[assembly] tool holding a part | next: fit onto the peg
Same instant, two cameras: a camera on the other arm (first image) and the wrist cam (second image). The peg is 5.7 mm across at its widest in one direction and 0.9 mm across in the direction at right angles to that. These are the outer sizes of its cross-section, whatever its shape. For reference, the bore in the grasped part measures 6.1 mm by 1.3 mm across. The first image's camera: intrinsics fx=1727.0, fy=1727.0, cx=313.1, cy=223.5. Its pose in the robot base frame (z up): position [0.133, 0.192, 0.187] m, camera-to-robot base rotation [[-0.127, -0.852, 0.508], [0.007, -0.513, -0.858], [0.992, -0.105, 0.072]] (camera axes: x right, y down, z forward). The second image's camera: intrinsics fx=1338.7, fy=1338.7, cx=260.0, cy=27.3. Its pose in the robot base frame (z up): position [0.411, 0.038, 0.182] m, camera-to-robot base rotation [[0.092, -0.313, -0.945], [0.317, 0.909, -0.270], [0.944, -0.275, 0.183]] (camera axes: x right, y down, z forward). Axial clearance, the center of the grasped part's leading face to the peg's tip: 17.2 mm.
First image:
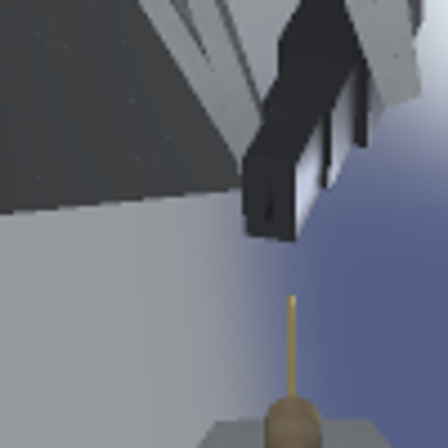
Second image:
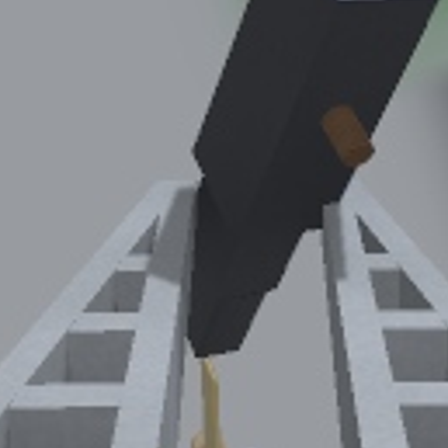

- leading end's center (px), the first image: [268, 200]
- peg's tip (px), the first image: [290, 317]
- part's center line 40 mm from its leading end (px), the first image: [349, 42]
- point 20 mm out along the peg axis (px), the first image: [289, 231]
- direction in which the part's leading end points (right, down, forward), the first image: [-0.25, 0.54, -0.80]
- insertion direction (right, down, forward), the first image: [0.02, 0.46, -0.89]
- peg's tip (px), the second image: [208, 363]
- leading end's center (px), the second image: [202, 320]
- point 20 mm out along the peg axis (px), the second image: [204, 270]
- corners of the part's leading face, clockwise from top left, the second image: [165, 289], [208, 282], [240, 351], [195, 360]
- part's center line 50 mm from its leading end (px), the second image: [325, 35]
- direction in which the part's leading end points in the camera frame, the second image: [-0.29, 0.73, 0.61]
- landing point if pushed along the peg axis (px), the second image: [206, 399]
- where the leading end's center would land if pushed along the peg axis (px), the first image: [268, 273]
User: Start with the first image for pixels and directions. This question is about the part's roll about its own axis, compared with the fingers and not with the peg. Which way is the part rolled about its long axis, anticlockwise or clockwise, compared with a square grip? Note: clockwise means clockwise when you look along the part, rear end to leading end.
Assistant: anticlockwise
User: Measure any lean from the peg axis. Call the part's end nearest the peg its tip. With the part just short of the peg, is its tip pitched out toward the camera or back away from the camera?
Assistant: Back away from the camera
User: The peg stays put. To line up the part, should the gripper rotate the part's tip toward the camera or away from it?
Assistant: Rotate the tip 7° toward the camera.
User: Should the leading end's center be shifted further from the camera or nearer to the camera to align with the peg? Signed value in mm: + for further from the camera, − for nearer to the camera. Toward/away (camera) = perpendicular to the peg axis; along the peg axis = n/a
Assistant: 5.4
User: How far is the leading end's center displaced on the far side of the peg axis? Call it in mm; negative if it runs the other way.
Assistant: -5.4
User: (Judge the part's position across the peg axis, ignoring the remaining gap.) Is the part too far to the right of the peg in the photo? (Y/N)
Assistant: N
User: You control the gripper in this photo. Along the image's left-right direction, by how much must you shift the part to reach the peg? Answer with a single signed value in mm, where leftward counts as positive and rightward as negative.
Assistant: -2.4 mm
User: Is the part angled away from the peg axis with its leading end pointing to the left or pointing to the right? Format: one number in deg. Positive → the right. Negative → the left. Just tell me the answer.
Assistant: -15
